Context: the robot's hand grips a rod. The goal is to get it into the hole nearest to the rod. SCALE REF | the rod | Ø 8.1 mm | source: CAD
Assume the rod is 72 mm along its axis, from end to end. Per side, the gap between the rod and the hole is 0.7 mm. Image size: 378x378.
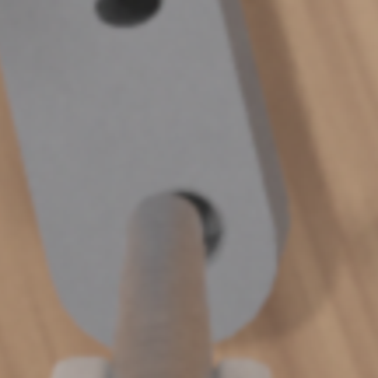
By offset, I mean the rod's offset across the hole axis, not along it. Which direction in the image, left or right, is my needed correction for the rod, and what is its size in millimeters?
Left, 3 mm
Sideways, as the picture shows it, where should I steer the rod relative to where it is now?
Further left
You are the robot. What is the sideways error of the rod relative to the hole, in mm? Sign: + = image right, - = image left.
+3 mm
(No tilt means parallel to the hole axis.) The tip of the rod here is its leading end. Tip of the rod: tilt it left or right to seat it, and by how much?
Right by 9°
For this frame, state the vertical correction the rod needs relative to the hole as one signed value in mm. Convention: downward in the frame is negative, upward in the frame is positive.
-9 mm
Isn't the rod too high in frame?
Yes
